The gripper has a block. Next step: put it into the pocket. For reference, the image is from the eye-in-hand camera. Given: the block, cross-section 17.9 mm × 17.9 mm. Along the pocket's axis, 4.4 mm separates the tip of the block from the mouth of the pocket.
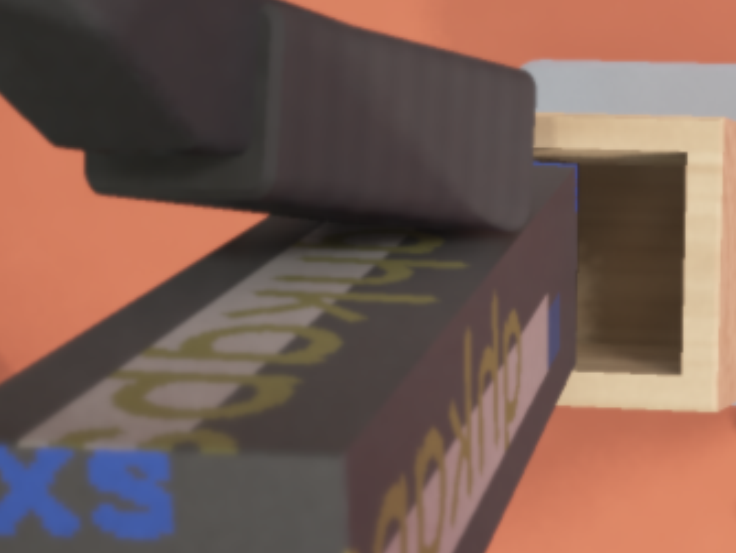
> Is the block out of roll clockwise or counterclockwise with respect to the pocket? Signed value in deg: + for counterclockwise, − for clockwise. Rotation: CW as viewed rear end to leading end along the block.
-2
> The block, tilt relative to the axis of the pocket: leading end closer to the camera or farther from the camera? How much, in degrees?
8 degrees farther
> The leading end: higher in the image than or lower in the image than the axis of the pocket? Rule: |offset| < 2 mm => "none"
none
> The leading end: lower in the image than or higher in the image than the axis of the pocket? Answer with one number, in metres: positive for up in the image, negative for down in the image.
0.0004
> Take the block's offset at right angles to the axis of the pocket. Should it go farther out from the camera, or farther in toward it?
Farther in toward the camera, 7.7 mm.
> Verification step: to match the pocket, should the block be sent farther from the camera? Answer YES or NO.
NO
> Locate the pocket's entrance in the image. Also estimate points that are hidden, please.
(575, 260)
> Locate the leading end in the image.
(474, 260)
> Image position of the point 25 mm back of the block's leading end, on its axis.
(406, 337)
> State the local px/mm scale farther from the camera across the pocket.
10.9
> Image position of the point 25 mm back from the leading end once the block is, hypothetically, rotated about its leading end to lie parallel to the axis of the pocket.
(352, 264)
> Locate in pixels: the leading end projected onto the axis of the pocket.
(560, 261)
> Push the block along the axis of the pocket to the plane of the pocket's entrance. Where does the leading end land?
(491, 259)
